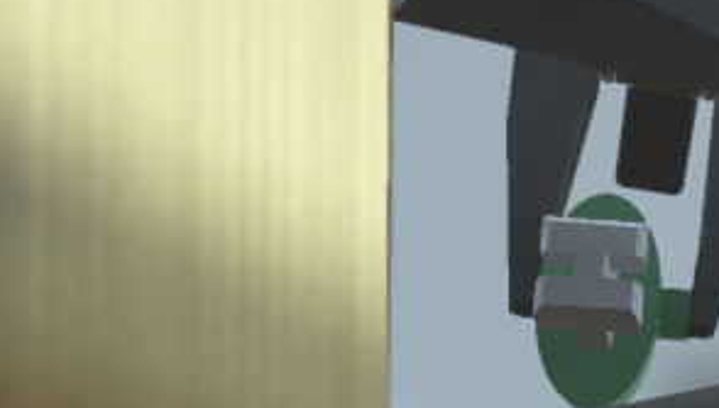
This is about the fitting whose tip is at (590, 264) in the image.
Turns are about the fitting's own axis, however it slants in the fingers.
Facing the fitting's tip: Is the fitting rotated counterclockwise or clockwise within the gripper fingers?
counterclockwise
